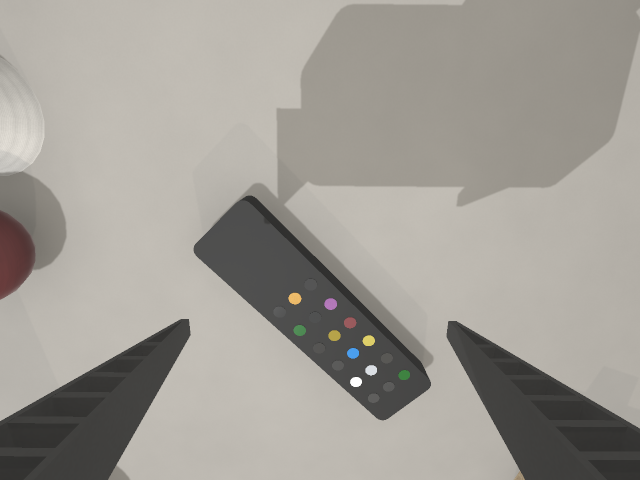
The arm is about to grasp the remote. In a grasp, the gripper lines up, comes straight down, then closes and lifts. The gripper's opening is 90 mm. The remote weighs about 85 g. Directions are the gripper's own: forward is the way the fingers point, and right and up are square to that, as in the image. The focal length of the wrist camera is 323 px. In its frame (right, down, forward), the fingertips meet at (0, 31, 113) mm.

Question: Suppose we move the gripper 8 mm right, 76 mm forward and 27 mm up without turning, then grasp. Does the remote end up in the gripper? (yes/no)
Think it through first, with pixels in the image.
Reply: Open fingertips: (251, 209) and (414, 210)
Their height above the table: 2 mm
Way in: a finger hits the remote at (240, 208).
Answer: no

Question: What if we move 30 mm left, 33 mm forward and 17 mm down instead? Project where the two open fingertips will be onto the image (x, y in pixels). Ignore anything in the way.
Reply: (156, 322) and (351, 323)

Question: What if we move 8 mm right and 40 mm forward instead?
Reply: (241, 281) and (432, 282)

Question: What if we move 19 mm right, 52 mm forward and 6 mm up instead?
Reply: (267, 259) and (447, 261)

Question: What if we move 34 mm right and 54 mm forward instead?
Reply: (296, 270) and (472, 271)
